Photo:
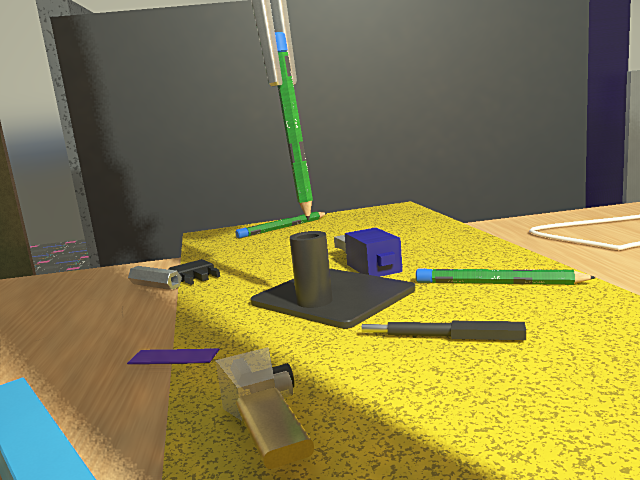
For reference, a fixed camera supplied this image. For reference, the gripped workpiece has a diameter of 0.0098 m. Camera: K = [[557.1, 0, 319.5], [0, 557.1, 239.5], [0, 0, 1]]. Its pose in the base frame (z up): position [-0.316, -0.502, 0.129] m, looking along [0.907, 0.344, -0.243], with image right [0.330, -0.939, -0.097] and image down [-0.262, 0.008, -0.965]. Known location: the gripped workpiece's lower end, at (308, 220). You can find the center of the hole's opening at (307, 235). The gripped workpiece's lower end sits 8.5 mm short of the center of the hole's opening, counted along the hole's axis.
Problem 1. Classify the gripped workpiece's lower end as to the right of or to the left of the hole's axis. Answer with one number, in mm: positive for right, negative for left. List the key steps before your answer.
Lower end at (308, 220), hole at (307, 235)
Gap along the axis ≈ 8.5 mm
Pushed straight in, it lands at (309, 233)
Its miss has a component of 2.4 px right
Scale that way ≈ 1.6 px/mm
Offset = 2.4 / 1.6 = 1.5 mm
Answer: 1.5
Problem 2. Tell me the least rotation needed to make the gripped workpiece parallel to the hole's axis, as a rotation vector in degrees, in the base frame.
[4, -1, 0]
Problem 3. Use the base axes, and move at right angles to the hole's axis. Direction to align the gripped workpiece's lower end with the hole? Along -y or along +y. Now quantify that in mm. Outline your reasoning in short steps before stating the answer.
Move right ≈ -1.5 mm, along [0.37, -0.93, 0.00]
Move to the far side ≈ -4.6 mm, along [0.93, 0.37, 0.00]
y: -1.5 × -0.93 + -4.6 × 0.37 = -0.3 mm
Answer: 0.3 mm -y
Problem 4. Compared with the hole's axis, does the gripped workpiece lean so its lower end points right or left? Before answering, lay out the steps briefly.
Lower end at (308, 220)
50 mm back along its center line: (294, 140)
If it were straight, that would be at (300, 139)
The difference has a component of 5.3 px left
At about 1.65 px/mm, that's 5.3 / 1.65 = 3.2 mm
Its tail end leans asin(3.2 / 50) = 4° that way, so its lower end points right
Answer: Right
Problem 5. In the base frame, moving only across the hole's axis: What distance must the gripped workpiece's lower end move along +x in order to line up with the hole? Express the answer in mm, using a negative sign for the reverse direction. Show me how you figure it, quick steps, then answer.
Move right ≈ -1.5 mm, along [0.37, -0.93, 0.00]
Move to the far side ≈ -4.6 mm, along [0.93, 0.37, 0.00]
x: -1.5 × 0.37 + -4.6 × 0.93 = -4.8 mm
Answer: -4.8
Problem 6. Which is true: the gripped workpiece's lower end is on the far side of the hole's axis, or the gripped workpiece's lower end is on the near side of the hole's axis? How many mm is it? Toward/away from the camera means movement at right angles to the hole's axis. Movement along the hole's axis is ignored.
Unclear from this view: probably between 1.0 mm to the near side and 10.0 mm to the far side. A closer look or another angle would help.
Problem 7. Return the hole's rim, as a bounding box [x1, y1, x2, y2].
[296, 232, 319, 238]
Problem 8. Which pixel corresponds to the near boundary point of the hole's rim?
(308, 238)
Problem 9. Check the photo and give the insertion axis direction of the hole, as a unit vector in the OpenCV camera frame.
[0.10, 0.97, 0.24]
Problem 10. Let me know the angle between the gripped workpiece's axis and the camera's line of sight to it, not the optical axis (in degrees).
80
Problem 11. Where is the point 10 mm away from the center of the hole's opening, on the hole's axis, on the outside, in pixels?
(306, 219)
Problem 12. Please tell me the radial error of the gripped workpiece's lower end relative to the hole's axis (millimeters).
4.8
